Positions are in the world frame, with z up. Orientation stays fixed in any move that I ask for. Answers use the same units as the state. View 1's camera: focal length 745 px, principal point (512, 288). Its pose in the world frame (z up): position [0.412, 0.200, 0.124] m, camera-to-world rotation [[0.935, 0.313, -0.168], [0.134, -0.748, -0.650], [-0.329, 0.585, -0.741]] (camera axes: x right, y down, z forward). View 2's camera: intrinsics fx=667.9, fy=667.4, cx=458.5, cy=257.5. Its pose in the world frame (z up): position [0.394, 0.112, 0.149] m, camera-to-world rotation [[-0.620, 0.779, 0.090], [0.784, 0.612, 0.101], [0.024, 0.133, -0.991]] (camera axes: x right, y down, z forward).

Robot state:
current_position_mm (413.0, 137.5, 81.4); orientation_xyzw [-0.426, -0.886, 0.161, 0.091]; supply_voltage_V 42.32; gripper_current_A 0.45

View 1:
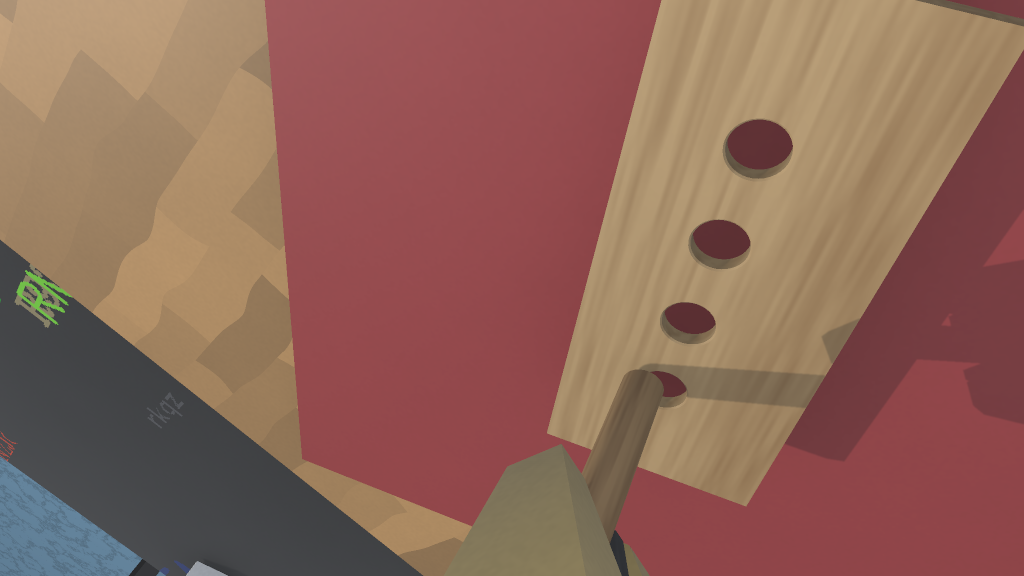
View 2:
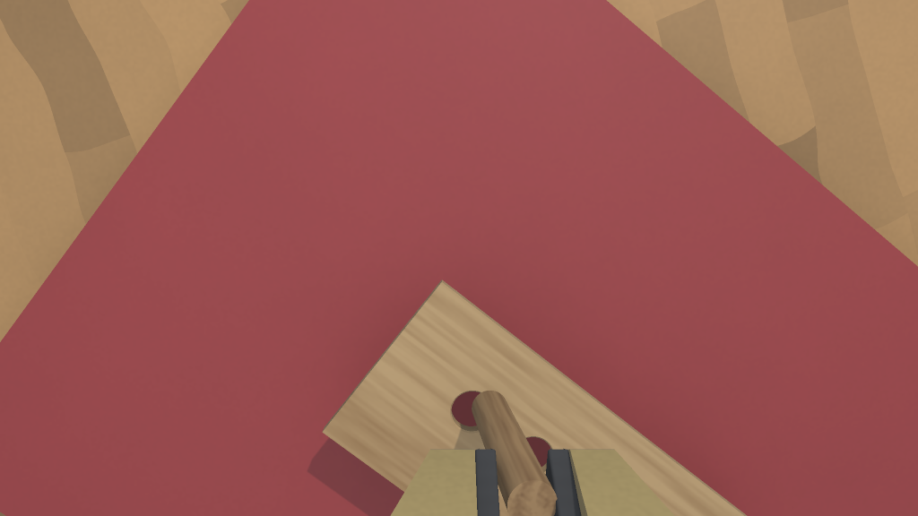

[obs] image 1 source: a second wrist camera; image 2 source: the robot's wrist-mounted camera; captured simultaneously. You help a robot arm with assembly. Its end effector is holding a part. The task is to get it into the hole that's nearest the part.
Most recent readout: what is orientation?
[-0.426, -0.886, 0.161, 0.091]
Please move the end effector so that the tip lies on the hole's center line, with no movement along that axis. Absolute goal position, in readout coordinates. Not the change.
(415.3, 136.4, 81.4)
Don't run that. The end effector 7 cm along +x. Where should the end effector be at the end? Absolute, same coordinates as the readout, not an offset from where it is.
(483.0, 137.5, 81.4)
